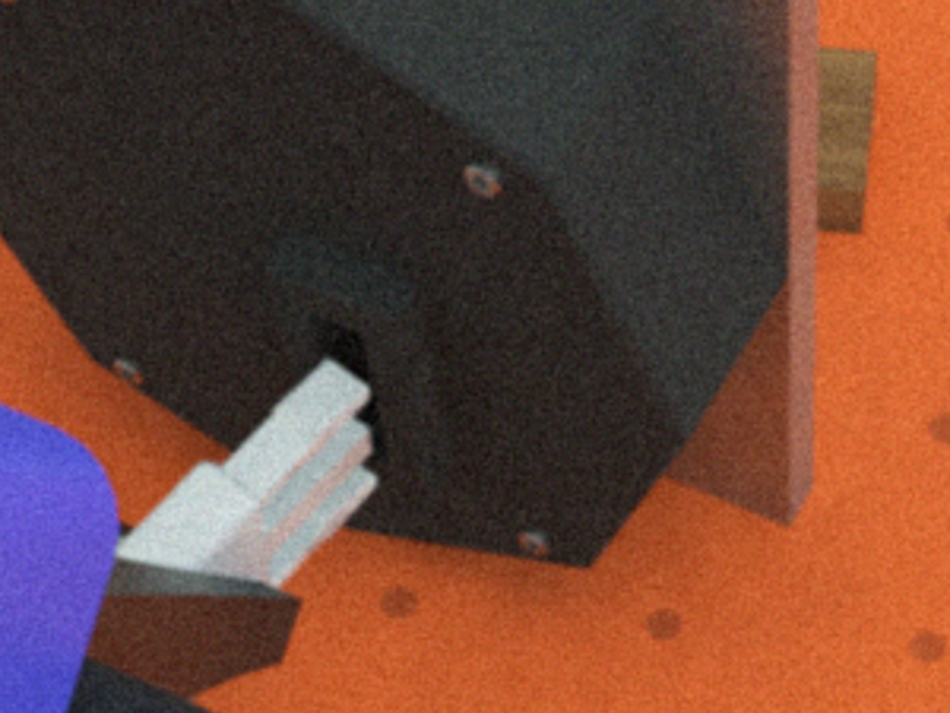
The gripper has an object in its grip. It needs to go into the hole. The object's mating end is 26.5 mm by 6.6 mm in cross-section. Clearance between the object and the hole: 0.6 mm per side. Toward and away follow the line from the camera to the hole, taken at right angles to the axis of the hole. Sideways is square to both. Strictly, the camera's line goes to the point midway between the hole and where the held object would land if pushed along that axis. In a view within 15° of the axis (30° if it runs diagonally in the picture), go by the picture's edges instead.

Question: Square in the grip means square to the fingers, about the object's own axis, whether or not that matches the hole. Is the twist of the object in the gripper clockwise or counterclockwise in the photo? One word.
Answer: clockwise
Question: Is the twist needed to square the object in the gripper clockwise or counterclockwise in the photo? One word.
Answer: counterclockwise
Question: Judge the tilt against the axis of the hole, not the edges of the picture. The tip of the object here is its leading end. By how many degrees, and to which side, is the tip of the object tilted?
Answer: 9.2° to the right
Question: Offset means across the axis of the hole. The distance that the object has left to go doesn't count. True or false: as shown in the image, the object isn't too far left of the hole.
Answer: True
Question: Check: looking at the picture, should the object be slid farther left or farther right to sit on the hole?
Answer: Farther left
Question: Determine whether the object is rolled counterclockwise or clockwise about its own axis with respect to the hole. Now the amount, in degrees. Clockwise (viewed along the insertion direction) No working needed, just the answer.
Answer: clockwise, 6.7 degrees
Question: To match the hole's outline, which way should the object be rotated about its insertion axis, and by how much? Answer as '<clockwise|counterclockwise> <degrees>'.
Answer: counterclockwise 6.7
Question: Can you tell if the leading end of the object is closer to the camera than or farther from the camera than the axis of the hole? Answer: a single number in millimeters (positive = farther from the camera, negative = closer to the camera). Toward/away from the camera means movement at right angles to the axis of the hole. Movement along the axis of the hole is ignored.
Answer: 3.5
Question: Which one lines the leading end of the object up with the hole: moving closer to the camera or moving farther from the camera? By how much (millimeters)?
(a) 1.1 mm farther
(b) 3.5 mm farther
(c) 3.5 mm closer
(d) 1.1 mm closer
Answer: c
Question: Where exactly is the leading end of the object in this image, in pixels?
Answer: [351, 424]
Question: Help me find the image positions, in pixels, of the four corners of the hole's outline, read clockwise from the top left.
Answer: [307, 310], [362, 333], [389, 466], [338, 444]
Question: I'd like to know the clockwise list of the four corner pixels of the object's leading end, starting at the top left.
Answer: [326, 358], [368, 387], [375, 486], [336, 458]
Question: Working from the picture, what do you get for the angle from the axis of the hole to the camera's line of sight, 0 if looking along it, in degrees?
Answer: 61.8 degrees
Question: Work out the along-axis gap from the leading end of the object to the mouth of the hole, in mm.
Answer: 1.9 mm
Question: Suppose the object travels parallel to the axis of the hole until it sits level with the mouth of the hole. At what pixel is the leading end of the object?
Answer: [359, 413]
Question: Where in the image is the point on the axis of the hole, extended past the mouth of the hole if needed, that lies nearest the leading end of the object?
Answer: [342, 402]
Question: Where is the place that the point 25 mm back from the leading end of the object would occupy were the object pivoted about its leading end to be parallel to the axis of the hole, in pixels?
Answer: [254, 571]
